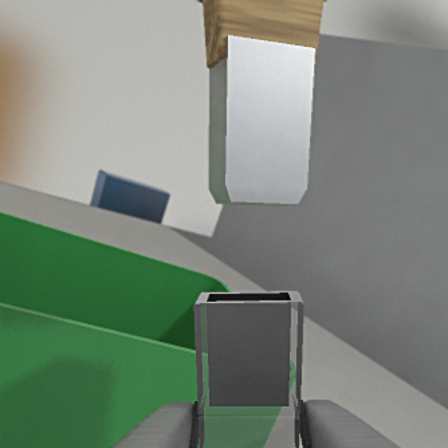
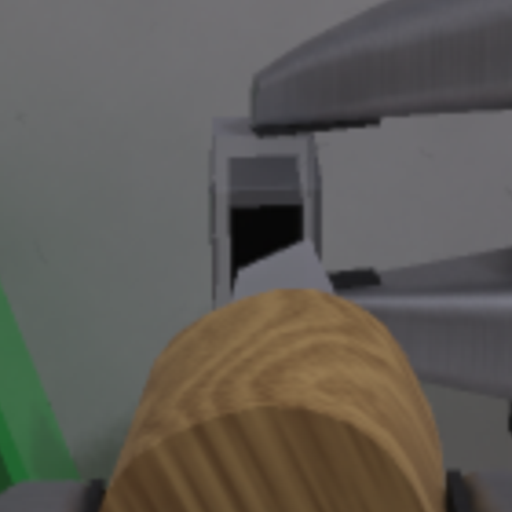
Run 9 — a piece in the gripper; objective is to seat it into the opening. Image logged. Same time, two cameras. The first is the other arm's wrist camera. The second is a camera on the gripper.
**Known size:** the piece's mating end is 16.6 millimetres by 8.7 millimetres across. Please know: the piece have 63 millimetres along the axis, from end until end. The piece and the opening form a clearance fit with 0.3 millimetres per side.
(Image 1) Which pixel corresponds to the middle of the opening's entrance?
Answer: [248, 296]
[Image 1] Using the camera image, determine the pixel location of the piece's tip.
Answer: [256, 204]
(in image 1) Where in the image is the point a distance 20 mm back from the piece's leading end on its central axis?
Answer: [260, 86]
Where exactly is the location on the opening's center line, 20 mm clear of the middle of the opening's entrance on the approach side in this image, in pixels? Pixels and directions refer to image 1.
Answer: [248, 195]
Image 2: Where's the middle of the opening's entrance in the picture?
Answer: [267, 271]
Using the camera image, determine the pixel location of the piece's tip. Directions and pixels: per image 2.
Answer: [305, 310]
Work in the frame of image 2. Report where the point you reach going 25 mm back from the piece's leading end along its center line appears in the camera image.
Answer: [295, 392]
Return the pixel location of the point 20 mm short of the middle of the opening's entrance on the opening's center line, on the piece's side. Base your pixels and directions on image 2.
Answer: [270, 329]
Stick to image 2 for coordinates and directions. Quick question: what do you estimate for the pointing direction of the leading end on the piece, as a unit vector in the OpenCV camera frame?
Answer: [0.11, -0.44, 0.89]
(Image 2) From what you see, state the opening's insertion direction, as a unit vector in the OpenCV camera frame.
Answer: [0.03, -0.47, 0.88]
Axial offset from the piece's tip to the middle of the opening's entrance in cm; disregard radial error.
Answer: 1.84 cm
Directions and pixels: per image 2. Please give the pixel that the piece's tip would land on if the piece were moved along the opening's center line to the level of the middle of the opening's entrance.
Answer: [299, 258]
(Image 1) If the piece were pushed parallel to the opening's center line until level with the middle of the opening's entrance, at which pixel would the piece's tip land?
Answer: [256, 300]
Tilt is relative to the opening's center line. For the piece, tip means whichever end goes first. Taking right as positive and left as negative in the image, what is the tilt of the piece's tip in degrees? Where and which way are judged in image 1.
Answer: -2°
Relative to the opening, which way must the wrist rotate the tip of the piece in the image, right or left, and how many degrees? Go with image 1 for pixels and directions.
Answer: Right, 2 degrees
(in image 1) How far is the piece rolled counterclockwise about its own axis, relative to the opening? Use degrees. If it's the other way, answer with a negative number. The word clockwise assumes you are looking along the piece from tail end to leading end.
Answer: 25
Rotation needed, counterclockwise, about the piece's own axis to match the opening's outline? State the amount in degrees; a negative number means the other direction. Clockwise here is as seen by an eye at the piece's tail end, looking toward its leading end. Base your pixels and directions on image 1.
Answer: -25
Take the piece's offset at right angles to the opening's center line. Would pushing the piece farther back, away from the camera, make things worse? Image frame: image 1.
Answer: No
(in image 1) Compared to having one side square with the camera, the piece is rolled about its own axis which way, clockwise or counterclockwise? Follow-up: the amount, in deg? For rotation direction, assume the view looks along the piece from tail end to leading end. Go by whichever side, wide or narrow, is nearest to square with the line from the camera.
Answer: 25 degrees counterclockwise
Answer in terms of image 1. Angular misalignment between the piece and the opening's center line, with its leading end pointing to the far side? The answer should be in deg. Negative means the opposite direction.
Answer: -5
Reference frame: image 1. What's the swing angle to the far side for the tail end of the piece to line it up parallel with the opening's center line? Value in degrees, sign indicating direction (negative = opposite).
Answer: -5
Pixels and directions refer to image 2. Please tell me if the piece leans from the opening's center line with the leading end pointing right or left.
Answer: right
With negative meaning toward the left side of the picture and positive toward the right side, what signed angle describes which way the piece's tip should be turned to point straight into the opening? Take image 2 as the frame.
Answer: -5°
